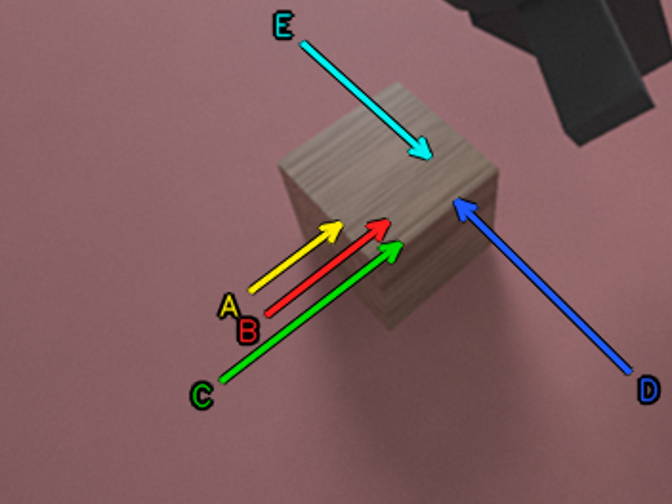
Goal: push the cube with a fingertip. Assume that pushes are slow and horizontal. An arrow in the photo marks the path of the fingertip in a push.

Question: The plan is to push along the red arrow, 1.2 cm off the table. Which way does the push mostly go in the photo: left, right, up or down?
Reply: right

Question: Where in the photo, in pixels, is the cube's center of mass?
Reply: (393, 206)

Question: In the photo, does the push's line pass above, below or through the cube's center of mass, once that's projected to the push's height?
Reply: Through it

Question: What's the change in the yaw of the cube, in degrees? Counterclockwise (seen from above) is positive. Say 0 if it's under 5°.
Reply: 0
